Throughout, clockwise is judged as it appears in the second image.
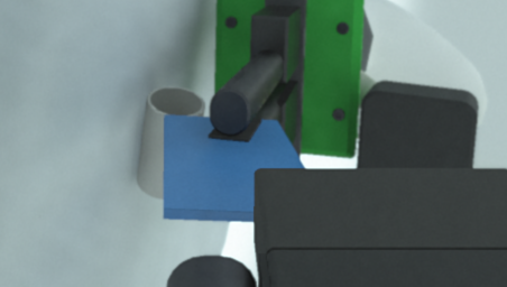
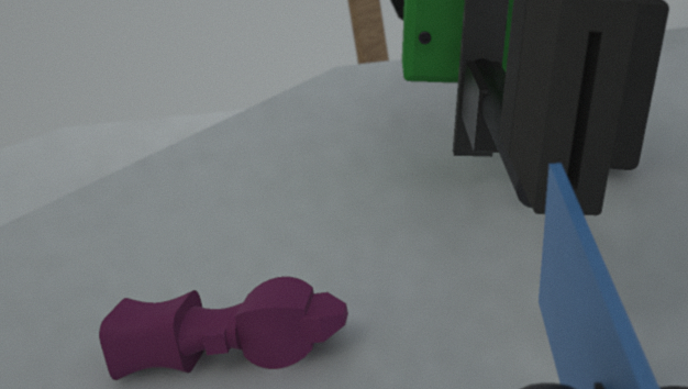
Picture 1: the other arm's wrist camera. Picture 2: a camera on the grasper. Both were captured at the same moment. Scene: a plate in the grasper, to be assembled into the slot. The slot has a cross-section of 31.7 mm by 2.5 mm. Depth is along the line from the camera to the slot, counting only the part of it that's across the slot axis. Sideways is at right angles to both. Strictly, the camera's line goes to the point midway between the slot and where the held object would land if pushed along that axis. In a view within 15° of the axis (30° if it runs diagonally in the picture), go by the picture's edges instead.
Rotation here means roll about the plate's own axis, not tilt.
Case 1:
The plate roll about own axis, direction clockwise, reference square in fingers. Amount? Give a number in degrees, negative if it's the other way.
-3
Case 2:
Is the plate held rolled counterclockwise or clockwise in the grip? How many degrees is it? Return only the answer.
counterclockwise, 3°
